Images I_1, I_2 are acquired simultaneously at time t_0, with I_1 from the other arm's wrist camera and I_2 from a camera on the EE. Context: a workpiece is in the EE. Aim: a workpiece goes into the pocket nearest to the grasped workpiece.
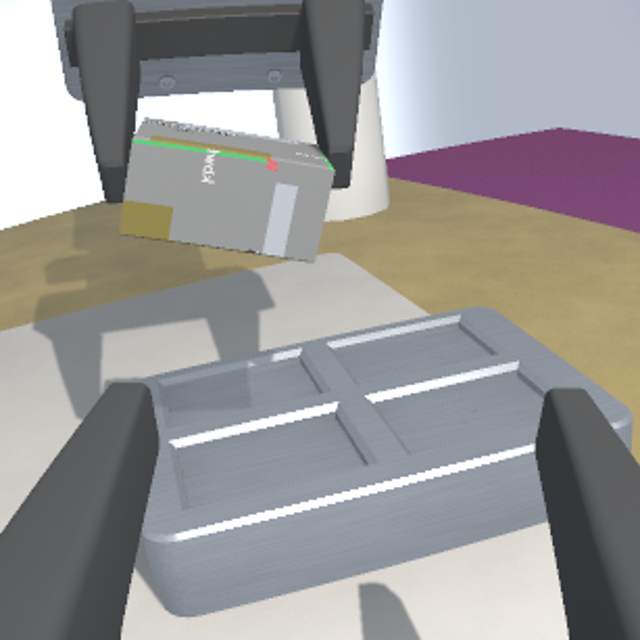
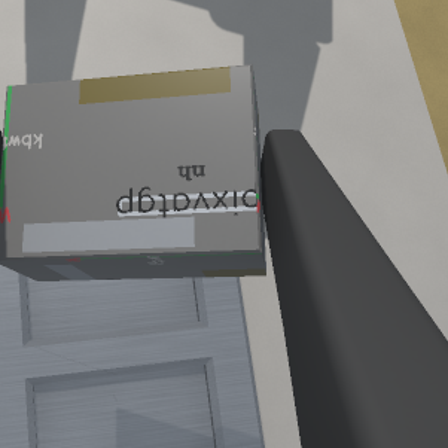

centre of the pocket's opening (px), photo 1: (266, 451)
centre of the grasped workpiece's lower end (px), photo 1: (216, 230)
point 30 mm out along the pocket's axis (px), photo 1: (249, 355)
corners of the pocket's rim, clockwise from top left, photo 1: (175, 442), (334, 405), (370, 460), (188, 505)
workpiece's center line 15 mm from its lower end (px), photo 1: (227, 172)
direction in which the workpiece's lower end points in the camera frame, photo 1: [-0.22, 0.87, 0.45]
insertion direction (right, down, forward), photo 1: [0.11, 0.88, 0.47]
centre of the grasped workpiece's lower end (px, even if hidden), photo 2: (148, 197)
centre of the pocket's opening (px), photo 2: (110, 265)
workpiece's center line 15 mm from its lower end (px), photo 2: (133, 175)
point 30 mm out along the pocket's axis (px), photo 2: (119, 249)
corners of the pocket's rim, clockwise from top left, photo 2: (21, 211), (184, 197), (201, 321), (29, 339)
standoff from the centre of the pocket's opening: 67 mm
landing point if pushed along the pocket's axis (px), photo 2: (120, 250)
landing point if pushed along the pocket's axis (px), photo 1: (258, 460)
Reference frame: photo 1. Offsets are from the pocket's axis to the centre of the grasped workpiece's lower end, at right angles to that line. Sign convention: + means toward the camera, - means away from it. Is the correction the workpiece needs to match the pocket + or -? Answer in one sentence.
The correction is -.
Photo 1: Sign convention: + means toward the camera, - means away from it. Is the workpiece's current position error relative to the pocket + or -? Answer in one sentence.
The error is +.
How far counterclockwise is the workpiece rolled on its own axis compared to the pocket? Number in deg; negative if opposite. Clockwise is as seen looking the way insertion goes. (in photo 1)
-6.9
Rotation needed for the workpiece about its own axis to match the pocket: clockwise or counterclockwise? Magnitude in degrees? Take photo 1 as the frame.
6.9° counterclockwise
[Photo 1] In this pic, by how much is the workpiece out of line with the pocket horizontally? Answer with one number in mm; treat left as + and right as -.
+3 mm
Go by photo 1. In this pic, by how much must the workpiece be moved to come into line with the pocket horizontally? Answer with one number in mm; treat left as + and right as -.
-3 mm
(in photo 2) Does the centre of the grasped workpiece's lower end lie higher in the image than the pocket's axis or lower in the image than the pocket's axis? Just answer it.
higher
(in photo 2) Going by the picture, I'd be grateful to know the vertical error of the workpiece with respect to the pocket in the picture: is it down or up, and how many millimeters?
Up, 5 mm
